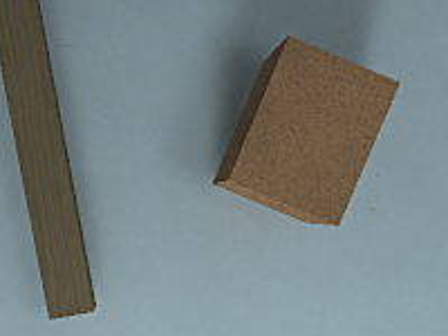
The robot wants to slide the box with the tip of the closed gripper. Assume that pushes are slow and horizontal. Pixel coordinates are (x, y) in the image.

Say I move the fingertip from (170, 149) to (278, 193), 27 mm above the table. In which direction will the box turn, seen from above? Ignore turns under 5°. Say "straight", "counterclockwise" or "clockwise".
counterclockwise
